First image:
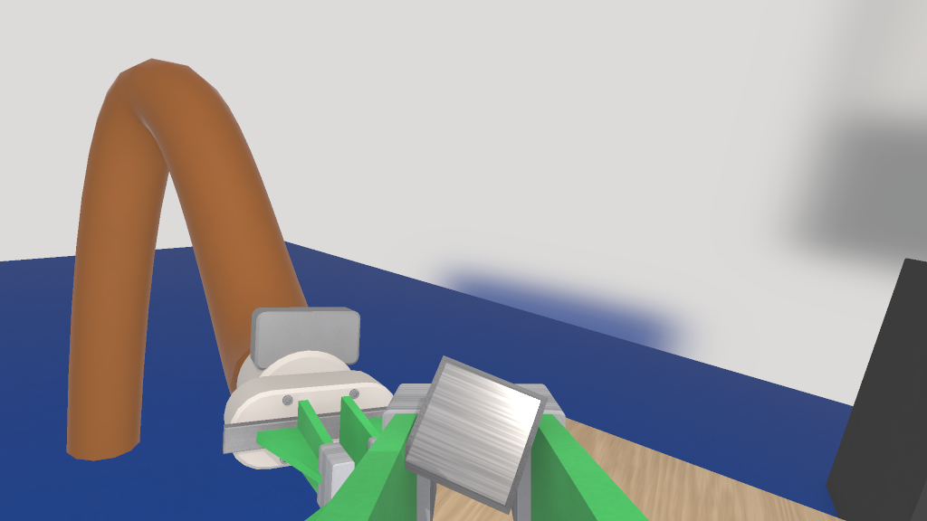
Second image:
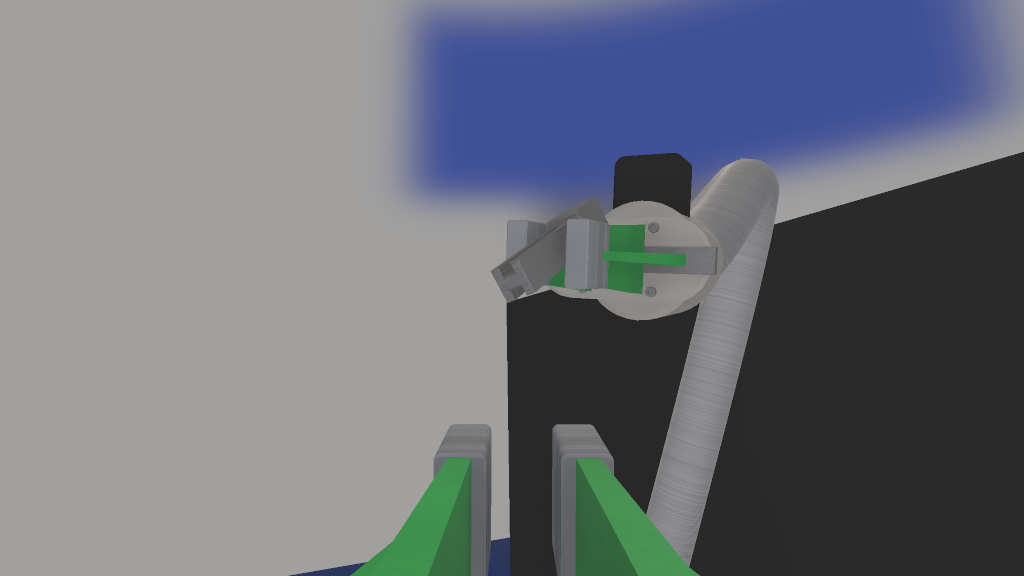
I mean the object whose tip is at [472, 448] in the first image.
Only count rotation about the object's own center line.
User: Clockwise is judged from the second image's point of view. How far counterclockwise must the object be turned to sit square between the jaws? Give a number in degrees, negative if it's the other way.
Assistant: -22
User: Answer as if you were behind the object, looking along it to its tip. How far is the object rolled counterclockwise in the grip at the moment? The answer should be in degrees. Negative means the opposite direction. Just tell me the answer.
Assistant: -22
